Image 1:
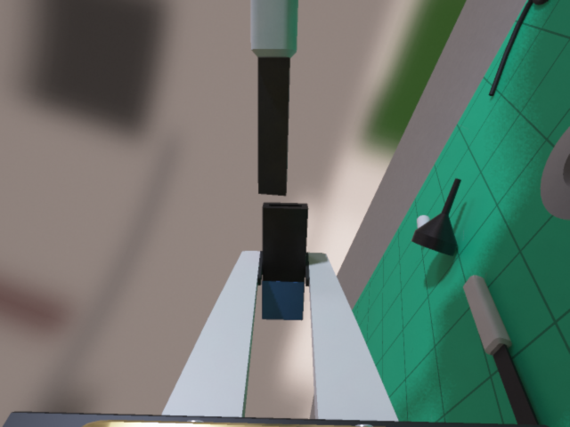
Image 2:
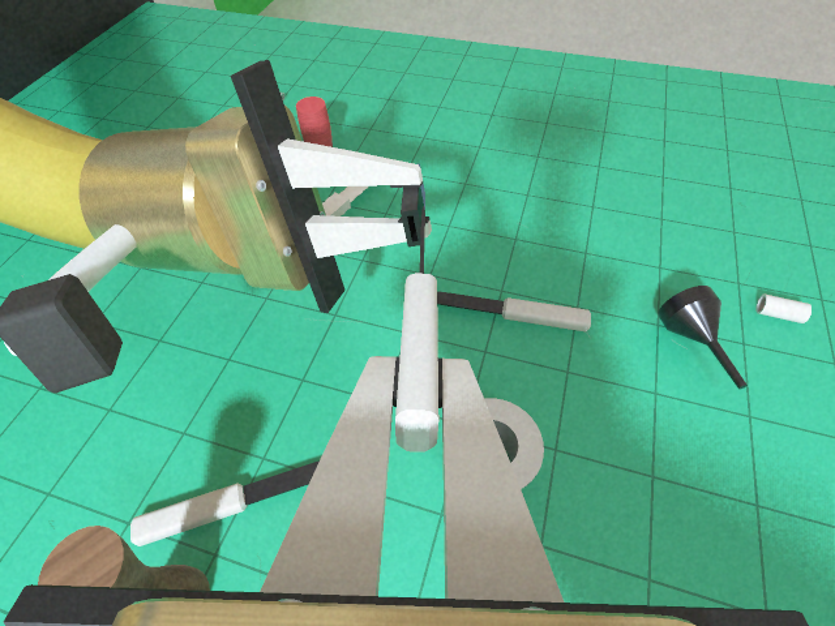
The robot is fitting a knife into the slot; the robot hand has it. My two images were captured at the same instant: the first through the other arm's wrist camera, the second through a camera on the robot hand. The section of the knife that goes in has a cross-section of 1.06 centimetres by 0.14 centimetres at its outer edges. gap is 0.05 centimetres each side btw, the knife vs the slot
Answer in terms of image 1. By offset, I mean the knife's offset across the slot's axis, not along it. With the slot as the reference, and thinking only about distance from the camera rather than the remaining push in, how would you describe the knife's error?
Further from the camera than the target

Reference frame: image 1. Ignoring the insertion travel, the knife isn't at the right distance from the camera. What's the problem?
It's too far from the camera.

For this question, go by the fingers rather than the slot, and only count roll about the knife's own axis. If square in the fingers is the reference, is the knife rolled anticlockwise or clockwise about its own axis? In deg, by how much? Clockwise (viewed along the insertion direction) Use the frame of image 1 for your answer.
0.0 degrees

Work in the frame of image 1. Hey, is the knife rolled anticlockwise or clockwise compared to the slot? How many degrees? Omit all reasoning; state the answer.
11.3 degrees clockwise

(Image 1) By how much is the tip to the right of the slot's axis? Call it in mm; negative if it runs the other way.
-5
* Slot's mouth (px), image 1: (285, 205)
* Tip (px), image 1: (272, 194)
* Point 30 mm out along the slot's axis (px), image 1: (287, 118)
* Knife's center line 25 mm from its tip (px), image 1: (273, 125)
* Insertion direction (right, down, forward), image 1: [-0.02, 0.95, 0.32]
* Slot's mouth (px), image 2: (412, 228)
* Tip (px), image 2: (423, 218)
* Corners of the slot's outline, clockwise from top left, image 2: (406, 216), (413, 215), (418, 241), (412, 241)
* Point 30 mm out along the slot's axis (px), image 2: (410, 270)
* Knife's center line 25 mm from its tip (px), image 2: (422, 252)
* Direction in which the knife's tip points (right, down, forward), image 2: [0.02, -0.62, 0.78]
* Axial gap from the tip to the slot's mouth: 2 mm
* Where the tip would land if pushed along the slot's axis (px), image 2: (423, 215)
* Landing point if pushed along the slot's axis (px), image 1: (272, 201)
